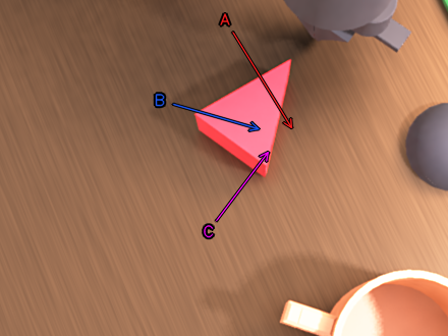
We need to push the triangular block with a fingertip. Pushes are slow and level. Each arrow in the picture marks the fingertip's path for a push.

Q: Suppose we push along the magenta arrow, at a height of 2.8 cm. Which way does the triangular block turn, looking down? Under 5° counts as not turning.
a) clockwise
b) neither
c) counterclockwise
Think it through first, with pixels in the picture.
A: The push goes from [216, 220] to [268, 152].
In the picture, it goes mostly up.
The center of mass is at [250, 120].
The push's line passes right of the center of mass.
Pushing up, right of the center of mass, turns it counterclockwise.
Answer: c
